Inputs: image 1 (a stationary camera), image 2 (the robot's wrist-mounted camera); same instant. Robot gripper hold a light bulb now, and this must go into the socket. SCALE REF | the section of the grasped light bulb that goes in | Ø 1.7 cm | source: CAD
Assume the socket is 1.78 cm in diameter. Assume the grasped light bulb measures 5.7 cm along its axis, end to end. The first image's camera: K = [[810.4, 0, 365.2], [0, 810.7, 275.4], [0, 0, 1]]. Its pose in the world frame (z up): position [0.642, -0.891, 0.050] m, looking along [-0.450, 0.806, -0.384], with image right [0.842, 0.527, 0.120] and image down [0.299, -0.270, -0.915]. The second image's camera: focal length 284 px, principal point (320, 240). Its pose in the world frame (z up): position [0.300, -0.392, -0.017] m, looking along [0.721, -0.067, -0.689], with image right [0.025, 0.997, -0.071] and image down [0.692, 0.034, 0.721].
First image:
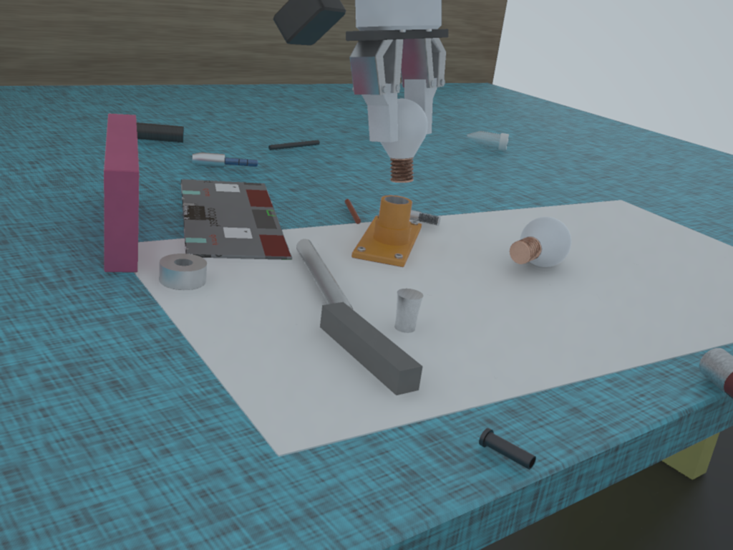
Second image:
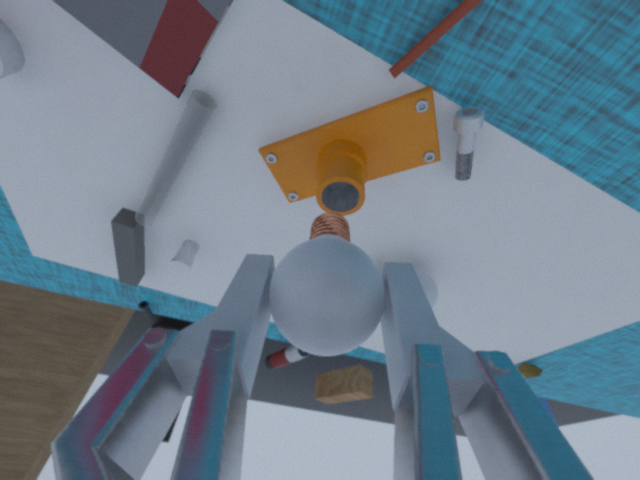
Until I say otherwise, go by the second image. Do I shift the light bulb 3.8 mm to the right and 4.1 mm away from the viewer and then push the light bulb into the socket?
Not yet. That move goes the wrong way. Swing the light bulb's tail end 10° away from the viewer, pivoting on its leading end. Move the light bulb 3.8 mm to the right and 4.1 mm toward the viewer. Then guide it straight in.
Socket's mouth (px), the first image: (396, 200)
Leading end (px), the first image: (402, 180)
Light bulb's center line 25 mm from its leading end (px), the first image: (401, 145)
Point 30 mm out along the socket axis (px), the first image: (402, 159)
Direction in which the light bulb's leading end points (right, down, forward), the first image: [0.03, 0.96, 0.29]
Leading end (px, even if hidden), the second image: (330, 228)
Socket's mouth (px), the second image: (340, 197)
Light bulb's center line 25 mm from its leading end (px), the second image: (328, 266)
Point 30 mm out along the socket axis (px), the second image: (338, 245)
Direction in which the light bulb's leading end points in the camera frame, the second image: [0.06, -0.58, 0.81]
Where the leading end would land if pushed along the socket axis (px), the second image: (332, 204)
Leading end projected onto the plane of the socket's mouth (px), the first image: (398, 202)
